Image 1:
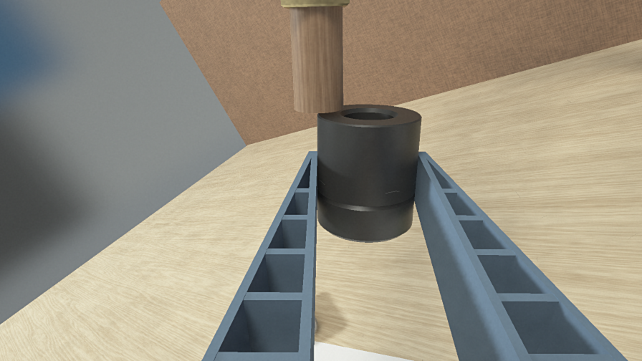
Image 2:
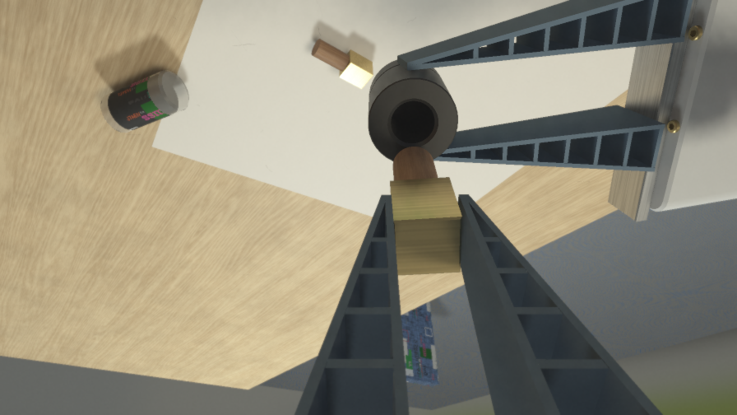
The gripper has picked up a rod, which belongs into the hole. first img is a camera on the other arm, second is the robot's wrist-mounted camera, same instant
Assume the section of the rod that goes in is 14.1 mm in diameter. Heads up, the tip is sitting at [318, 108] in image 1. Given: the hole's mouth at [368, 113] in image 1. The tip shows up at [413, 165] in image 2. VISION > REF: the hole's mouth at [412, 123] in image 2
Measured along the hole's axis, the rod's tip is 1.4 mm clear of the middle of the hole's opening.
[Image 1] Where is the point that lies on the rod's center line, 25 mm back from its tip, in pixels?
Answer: [316, 14]
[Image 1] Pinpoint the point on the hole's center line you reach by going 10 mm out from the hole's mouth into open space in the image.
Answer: [370, 78]
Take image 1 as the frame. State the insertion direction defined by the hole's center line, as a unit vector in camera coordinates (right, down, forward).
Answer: [0.00, 0.93, 0.36]
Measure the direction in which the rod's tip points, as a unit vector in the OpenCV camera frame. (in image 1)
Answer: [0.03, 0.93, 0.36]
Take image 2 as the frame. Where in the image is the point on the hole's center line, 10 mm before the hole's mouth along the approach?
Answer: [415, 133]
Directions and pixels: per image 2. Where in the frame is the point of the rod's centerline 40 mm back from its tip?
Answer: [424, 228]
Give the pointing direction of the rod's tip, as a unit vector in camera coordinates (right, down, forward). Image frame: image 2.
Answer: [0.01, -0.49, 0.87]
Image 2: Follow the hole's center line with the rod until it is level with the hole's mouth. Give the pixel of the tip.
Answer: [413, 164]
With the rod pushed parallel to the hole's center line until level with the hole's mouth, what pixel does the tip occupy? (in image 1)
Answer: [319, 113]
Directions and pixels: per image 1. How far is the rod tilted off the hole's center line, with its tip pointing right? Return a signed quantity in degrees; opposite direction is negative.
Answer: +2
